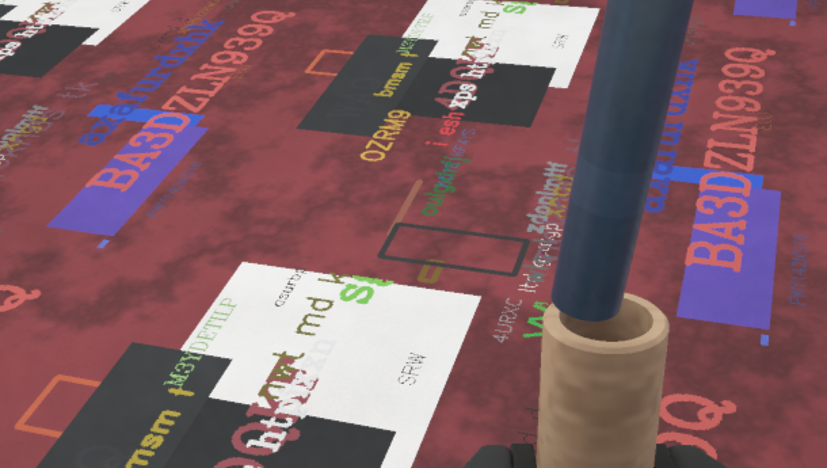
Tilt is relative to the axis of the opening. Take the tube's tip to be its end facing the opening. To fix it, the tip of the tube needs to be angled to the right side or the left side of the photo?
It needs to be angled to the right side.

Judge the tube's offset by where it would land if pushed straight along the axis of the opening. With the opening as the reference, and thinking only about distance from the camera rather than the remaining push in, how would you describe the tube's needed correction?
Further from the camera

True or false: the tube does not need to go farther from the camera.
False

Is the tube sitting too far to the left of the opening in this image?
Yes

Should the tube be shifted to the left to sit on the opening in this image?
No

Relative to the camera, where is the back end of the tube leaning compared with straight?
Toward the camera

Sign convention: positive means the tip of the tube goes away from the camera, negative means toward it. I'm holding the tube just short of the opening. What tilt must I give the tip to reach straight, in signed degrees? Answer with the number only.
-5

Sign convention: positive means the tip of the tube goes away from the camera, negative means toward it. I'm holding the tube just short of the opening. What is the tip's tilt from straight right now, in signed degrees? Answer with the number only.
5
